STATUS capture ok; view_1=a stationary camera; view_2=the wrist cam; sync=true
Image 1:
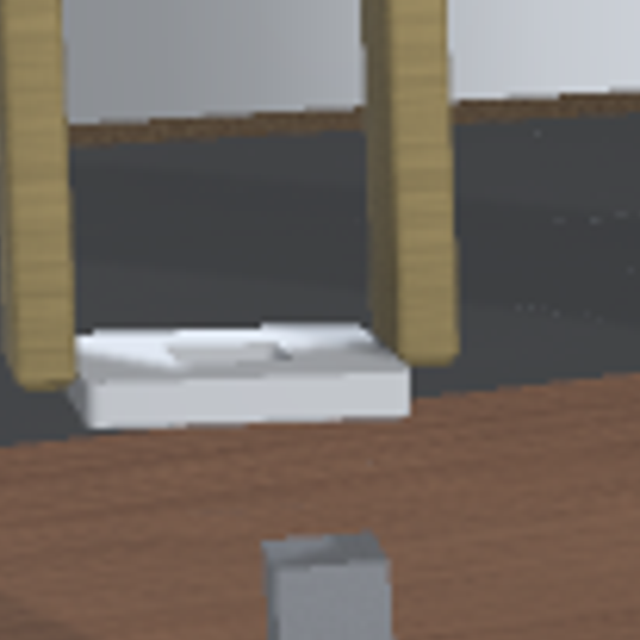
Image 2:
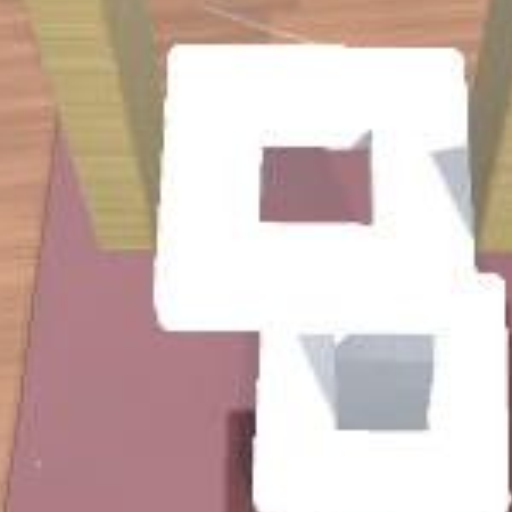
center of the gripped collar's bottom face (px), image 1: (228,397)
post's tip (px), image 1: (324,550)
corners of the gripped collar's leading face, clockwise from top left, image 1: (56,378), (358,366), (414,417), (87,430)
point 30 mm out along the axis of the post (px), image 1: (306,271)
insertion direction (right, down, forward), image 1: [0.07, 0.99, 0.11]
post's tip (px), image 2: (385,313)
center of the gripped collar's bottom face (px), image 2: (315,194)
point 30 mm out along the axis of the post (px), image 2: (390,204)
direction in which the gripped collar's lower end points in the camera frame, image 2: [-0.04, 0.50, 0.87]
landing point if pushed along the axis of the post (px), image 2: (318,250)
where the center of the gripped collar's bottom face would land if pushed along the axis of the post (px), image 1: (238,538)
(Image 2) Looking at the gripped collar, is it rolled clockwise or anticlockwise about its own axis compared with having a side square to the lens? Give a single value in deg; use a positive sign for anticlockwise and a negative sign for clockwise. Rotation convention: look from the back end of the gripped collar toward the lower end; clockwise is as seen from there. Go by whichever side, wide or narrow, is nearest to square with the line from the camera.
2
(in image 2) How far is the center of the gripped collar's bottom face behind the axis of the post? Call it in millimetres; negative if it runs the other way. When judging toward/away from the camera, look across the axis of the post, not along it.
8.3
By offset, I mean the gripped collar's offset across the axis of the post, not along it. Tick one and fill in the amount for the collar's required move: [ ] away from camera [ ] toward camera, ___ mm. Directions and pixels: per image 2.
Toward camera, 8.3 mm
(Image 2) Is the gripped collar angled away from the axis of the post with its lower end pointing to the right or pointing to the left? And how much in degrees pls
3° left
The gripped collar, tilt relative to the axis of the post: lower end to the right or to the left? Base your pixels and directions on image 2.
left
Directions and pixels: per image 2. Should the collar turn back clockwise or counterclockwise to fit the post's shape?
clockwise
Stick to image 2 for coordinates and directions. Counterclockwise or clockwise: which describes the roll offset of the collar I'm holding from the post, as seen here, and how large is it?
Counterclockwise, 2°.
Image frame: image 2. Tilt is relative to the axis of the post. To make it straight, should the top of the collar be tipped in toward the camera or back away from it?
It should be tipped 3 degrees in toward the camera.
